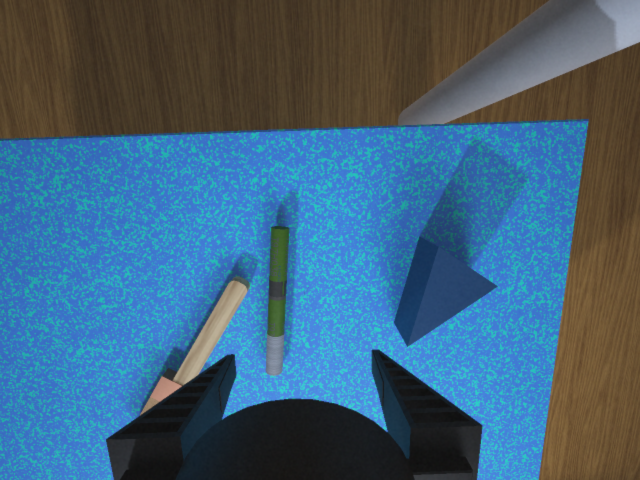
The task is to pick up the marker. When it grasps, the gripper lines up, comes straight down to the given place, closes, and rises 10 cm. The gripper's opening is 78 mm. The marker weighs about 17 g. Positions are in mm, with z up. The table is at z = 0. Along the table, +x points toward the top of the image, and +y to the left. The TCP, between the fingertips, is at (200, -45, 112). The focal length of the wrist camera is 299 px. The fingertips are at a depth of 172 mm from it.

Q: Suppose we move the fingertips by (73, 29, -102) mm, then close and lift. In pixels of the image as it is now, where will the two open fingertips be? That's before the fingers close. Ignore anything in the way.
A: (227, 216) and (318, 214)

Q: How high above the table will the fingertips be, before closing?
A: 10 mm

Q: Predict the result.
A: The fingers miss it, and close on air.
